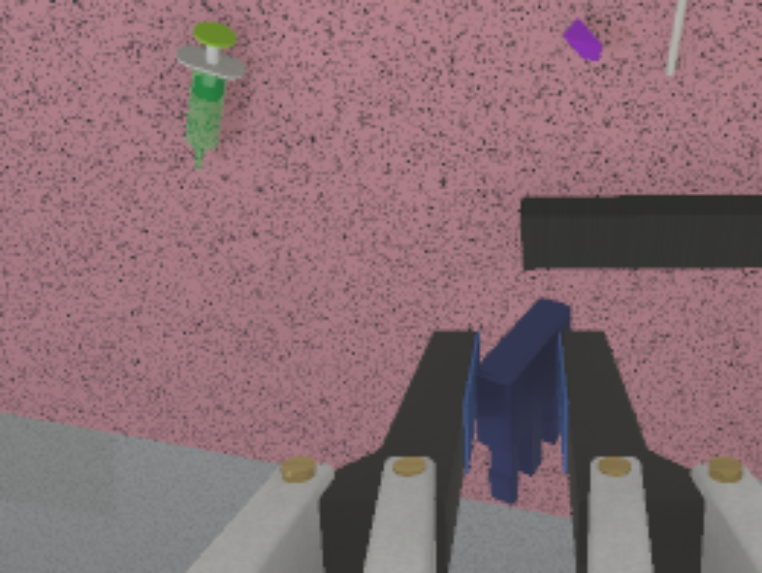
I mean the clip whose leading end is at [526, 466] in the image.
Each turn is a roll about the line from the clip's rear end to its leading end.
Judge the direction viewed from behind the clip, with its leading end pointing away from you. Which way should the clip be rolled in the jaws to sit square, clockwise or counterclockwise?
counterclockwise

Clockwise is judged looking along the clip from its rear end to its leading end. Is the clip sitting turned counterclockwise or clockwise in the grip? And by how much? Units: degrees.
clockwise, 28°

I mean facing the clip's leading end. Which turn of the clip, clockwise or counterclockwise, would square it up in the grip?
clockwise

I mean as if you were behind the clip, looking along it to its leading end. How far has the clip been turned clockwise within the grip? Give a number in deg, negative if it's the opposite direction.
28
